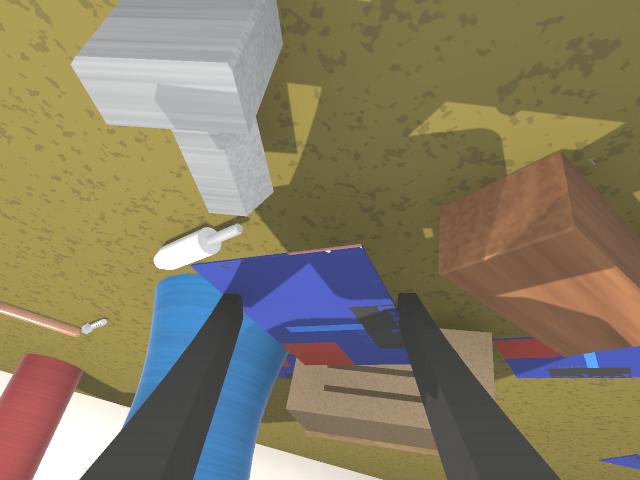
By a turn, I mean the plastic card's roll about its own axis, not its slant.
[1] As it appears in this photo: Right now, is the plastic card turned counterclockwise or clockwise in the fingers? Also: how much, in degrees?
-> clockwise, 8.0 deg
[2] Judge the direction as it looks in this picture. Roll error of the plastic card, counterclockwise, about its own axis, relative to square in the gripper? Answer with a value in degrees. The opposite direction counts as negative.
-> -8.0
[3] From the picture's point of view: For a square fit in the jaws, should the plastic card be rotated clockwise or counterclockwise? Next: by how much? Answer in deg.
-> counterclockwise, 8.0 deg
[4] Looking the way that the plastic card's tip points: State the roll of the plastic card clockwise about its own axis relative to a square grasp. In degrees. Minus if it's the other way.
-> +8.0
